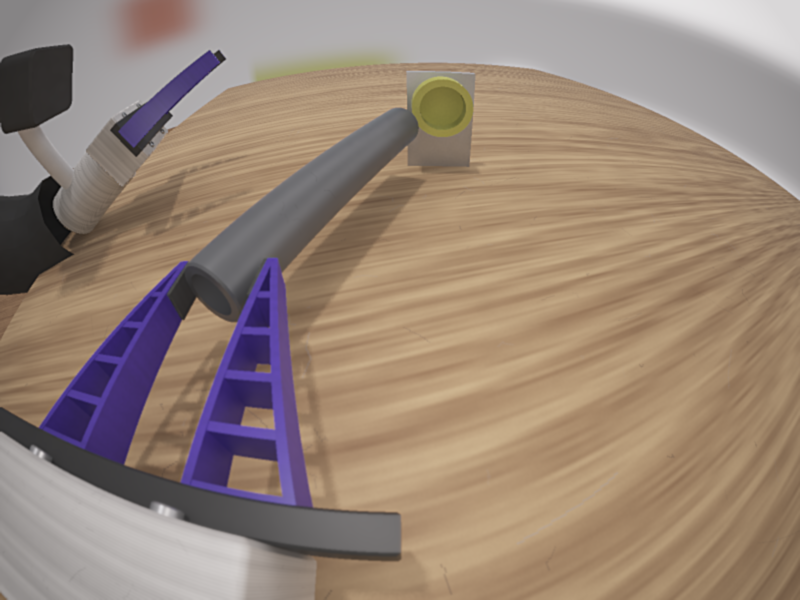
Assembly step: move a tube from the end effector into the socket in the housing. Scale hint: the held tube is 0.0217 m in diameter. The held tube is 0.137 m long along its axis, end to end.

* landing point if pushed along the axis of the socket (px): (400, 123)
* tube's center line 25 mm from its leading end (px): (380, 140)
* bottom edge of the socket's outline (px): (441, 130)
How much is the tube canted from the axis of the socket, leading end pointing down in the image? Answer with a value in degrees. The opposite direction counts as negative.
-2
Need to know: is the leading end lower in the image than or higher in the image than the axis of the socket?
lower
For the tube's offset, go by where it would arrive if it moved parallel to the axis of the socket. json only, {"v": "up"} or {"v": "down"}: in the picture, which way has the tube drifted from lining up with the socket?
{"v": "down"}
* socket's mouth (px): (443, 108)
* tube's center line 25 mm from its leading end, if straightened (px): (399, 139)
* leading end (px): (399, 126)
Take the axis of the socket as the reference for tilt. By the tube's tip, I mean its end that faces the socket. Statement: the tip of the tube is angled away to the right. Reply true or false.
true
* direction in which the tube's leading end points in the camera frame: [0.36, -0.67, 0.65]
